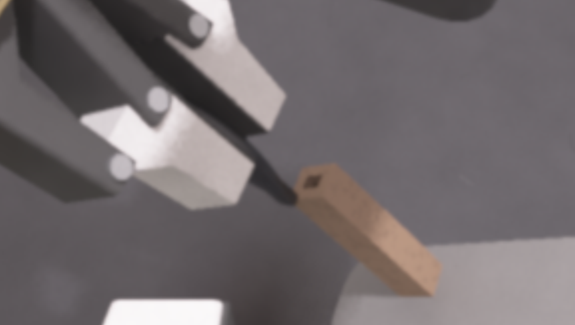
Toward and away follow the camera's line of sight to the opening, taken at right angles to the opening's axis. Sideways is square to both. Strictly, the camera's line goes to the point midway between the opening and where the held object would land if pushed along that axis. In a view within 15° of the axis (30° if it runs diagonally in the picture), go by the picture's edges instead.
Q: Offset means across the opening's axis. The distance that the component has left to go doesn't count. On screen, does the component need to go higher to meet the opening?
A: Yes
